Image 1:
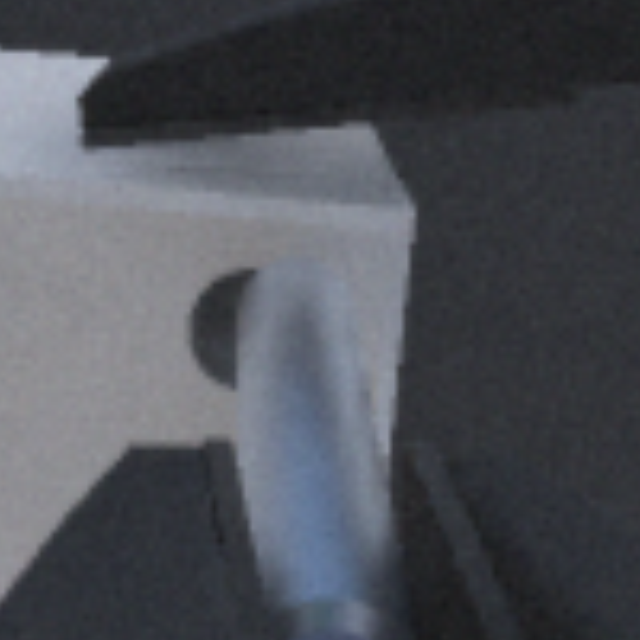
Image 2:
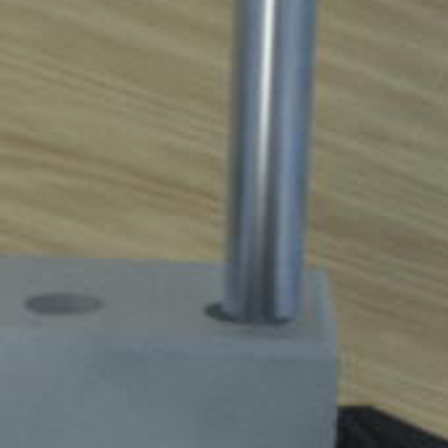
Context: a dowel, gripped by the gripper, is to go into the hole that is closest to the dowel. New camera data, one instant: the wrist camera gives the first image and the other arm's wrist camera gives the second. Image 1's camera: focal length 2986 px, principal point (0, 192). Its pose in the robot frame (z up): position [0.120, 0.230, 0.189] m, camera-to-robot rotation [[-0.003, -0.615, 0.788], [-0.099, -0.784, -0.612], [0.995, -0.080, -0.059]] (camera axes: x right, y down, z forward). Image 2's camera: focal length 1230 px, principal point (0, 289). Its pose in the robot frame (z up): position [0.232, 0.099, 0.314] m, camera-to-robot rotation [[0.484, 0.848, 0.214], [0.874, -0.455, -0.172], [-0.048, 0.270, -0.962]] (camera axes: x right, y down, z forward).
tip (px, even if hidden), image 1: (295, 311)
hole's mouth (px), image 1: (251, 330)
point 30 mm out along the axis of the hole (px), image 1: (271, 446)
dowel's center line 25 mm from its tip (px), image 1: (304, 401)
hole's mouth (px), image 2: (245, 311)
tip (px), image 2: (261, 318)
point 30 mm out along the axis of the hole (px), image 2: (256, 8)
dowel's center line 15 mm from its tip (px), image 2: (267, 167)
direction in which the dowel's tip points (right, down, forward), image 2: [0.01, 0.97, 0.24]
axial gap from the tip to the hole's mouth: 0.2 mm
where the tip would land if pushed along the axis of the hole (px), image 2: (261, 320)
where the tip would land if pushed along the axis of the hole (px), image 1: (295, 310)
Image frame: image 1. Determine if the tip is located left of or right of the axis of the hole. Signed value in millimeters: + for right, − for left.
2.9
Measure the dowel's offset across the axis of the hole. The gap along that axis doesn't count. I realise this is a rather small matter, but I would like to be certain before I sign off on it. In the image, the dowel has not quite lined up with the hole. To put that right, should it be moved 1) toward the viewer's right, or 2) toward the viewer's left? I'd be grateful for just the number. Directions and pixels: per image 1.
2
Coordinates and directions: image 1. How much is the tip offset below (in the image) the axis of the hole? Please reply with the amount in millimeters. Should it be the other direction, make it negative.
-1.4
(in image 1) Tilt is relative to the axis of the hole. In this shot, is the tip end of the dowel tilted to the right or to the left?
It's tilted to the right.
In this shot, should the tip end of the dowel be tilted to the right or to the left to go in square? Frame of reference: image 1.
It should be tilted to the left.
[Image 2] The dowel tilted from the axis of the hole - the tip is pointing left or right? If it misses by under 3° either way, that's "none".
none
